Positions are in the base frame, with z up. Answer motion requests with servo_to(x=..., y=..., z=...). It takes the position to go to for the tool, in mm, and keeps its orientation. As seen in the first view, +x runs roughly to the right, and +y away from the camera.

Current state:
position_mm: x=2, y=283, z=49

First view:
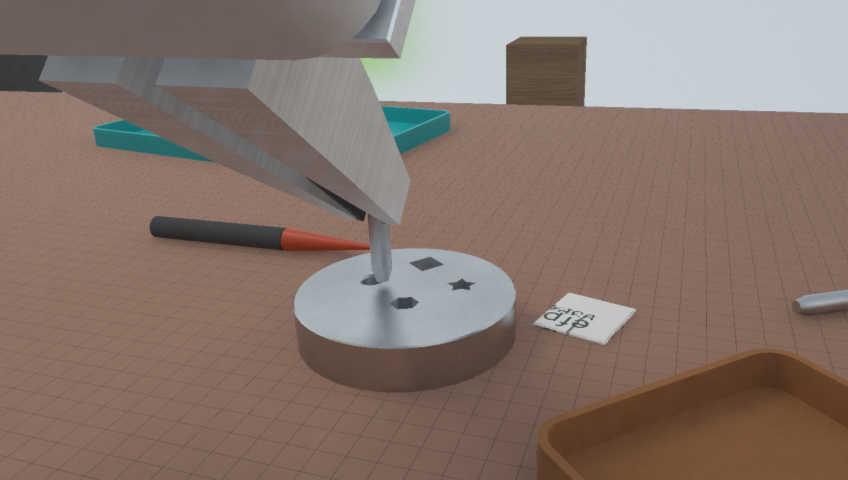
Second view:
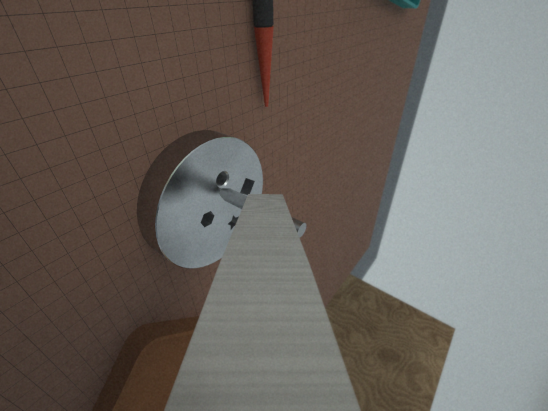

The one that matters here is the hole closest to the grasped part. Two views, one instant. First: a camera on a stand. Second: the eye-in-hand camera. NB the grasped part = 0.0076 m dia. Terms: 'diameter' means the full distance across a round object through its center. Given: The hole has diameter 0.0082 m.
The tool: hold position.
servo_to(x=2, y=283, z=49)
